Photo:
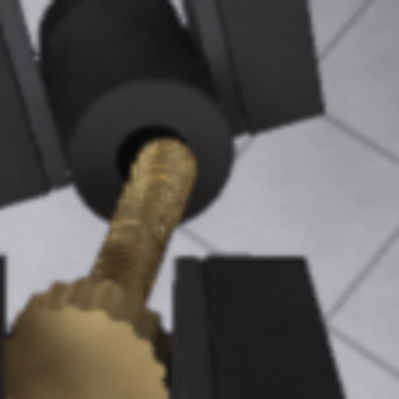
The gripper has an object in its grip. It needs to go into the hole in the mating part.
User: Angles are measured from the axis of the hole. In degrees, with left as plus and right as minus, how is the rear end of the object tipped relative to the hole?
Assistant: +19°

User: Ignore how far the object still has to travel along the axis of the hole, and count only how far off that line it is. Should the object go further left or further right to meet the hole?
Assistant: left

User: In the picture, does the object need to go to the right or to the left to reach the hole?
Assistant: It needs to go to the left.

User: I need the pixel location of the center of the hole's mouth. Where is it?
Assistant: (152, 158)

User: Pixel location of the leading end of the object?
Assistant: (167, 164)

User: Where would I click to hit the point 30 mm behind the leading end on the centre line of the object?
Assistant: (105, 322)

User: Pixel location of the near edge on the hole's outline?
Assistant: (140, 126)

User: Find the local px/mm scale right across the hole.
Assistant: 10.0

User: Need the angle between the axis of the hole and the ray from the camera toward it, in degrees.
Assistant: 26 deg

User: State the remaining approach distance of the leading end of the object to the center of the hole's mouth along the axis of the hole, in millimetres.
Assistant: 1.5 mm

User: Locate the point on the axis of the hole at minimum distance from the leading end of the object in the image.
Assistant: (155, 164)

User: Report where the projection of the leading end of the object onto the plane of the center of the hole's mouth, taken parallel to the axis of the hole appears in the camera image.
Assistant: (165, 158)
